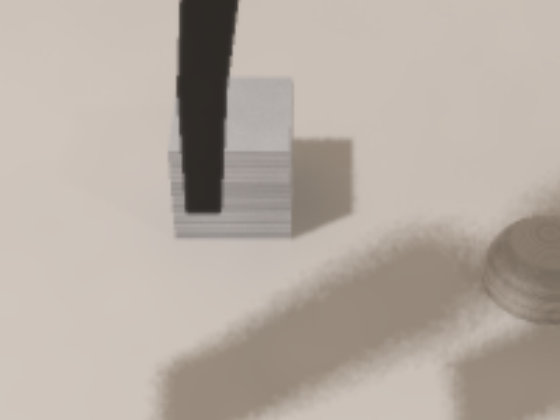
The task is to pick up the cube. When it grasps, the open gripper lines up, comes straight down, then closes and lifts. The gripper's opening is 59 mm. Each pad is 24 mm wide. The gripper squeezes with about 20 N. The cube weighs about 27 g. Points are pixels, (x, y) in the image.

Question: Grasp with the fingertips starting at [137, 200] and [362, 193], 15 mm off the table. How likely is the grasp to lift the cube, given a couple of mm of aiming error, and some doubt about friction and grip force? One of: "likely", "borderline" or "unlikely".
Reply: likely
